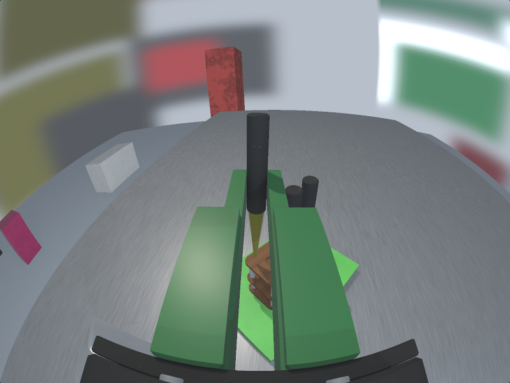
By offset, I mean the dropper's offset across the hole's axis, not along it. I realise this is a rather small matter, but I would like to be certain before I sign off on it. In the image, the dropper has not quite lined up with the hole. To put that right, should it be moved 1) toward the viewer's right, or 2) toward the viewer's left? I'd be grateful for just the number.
1
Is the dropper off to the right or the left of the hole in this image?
The left
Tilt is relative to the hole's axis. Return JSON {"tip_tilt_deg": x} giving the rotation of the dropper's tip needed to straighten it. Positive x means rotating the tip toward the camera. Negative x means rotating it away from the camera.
{"tip_tilt_deg": -5}
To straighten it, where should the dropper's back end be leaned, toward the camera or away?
It should be leaned toward the camera.
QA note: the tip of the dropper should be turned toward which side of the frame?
Right
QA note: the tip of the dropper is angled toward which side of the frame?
Left
